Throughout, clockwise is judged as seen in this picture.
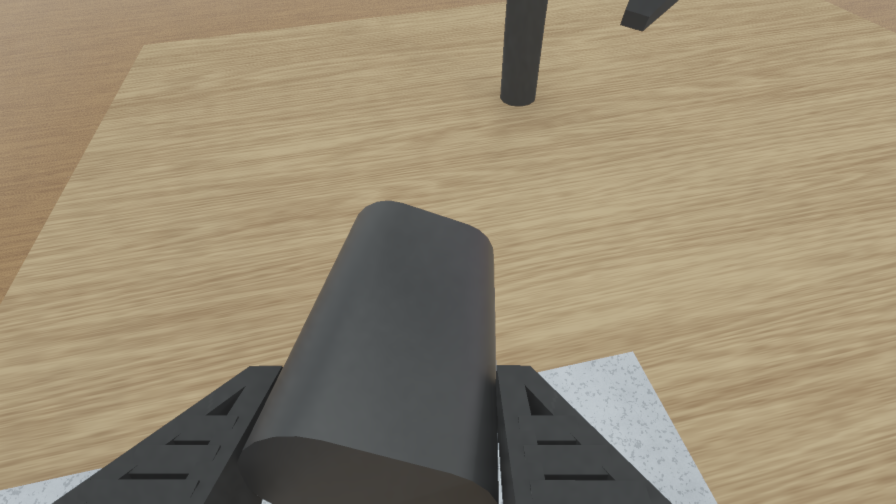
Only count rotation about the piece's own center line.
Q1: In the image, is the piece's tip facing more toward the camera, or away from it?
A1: away
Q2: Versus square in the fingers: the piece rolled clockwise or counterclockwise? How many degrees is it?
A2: clockwise, 19°
